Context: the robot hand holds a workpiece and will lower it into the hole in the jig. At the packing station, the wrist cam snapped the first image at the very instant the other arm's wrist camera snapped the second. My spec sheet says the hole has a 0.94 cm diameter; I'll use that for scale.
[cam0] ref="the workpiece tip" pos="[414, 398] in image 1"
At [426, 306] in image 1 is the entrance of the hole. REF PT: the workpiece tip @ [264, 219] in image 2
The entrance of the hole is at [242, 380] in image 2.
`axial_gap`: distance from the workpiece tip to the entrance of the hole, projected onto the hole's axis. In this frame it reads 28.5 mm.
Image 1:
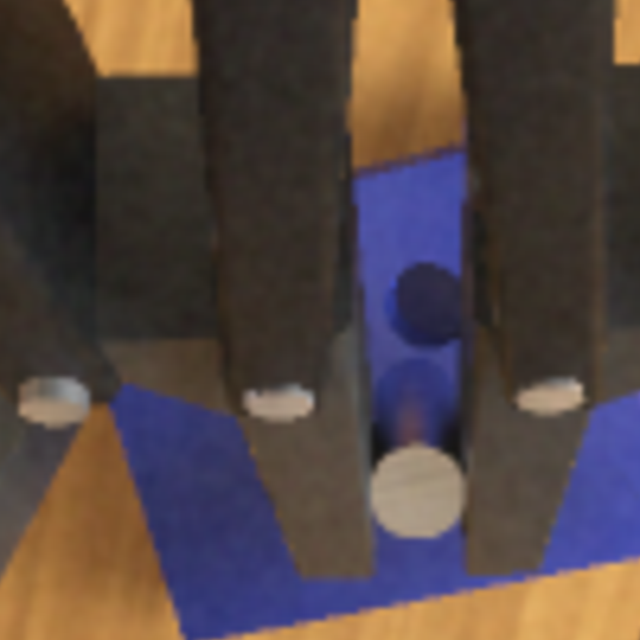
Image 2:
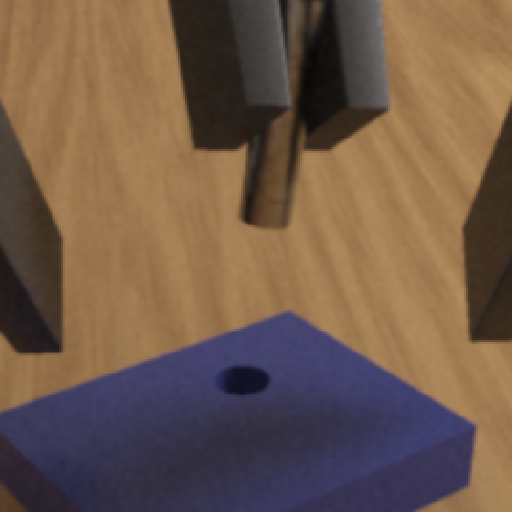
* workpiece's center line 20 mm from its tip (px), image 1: [416, 454]
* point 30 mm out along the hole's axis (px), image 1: [382, 370]
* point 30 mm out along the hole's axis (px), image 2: [238, 205]
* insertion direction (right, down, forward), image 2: [0.00, 0.81, 0.59]
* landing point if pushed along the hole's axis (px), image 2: [265, 385]
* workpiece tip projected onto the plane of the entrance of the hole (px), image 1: [453, 335]
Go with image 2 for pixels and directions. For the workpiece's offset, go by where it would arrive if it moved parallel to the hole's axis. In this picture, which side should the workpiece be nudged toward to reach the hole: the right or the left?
It should be nudged toward the left.
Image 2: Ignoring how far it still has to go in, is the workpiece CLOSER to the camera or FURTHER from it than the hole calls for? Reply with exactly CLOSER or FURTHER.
CLOSER
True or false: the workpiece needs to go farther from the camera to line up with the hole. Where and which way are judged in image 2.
True
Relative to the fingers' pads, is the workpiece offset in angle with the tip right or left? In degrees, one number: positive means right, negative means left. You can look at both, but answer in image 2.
0
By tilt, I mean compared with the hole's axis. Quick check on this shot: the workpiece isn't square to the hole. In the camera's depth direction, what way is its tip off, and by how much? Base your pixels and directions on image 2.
Toward the camera, 3°
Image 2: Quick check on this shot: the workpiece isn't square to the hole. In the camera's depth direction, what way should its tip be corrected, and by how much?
Away from the camera, 3°
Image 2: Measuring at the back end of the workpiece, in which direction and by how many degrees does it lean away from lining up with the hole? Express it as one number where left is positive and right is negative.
-8°
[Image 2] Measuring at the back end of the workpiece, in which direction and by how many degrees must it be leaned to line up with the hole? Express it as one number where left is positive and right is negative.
+8°
